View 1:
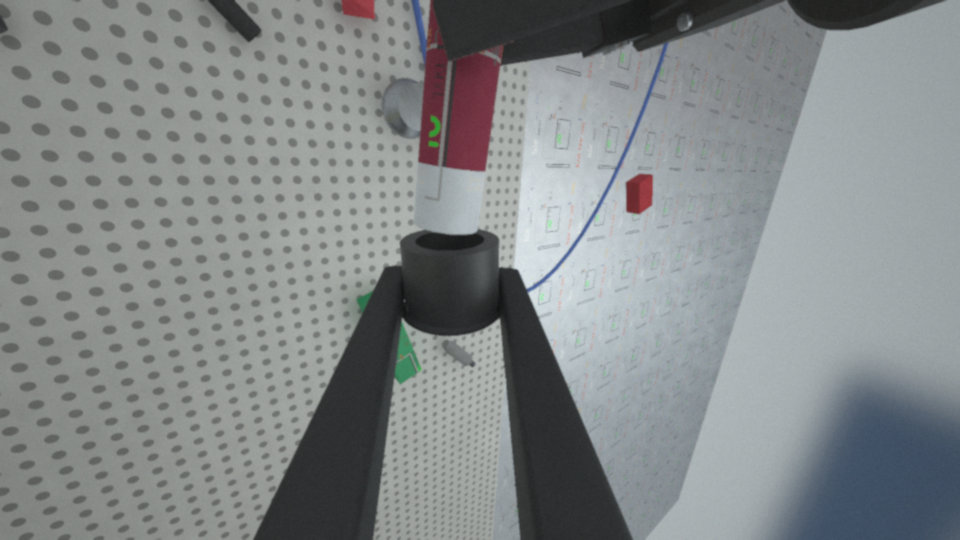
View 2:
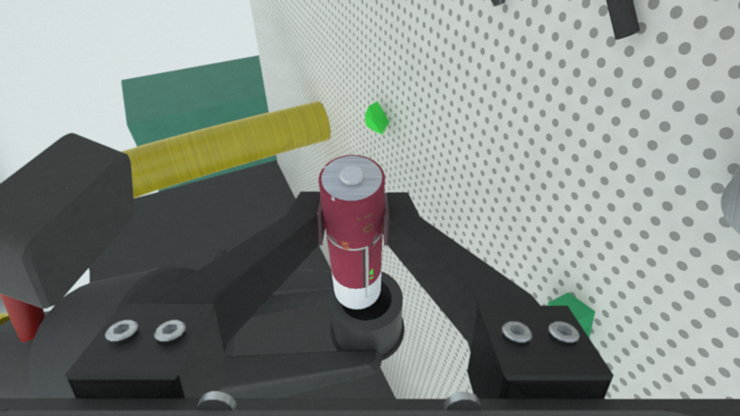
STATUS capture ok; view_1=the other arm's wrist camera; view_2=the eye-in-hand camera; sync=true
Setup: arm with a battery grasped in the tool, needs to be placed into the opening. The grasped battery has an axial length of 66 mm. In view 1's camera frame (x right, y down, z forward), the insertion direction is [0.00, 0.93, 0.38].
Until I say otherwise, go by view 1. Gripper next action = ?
Swing the battery's back end 8° left, pivoting on its tip. Shift the battery 0.11 cm right and 0.34 cm away from the camera. Then push it straight in.

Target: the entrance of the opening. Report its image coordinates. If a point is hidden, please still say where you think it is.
(450, 239)

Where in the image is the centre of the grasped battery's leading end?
(445, 226)

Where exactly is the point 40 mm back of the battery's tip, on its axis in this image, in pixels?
(462, 69)

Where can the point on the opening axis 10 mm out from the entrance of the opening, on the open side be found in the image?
(448, 206)

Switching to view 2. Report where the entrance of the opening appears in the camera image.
(366, 297)

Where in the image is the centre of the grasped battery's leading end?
(357, 287)

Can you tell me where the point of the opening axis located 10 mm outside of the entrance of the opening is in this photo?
(365, 282)

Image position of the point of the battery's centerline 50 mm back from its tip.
(353, 210)

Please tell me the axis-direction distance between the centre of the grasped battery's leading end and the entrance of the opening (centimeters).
0.49 cm

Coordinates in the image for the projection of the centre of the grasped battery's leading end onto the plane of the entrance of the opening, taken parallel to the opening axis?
(358, 294)

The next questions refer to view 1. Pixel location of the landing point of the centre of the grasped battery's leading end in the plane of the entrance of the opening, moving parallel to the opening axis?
(446, 243)

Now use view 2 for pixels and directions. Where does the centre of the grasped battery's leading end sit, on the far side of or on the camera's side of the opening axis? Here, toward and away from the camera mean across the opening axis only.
far side

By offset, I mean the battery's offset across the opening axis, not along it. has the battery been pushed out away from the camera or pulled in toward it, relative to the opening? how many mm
pushed out away from the camera, 1.6 mm

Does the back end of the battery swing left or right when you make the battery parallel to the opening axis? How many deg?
left, 1°
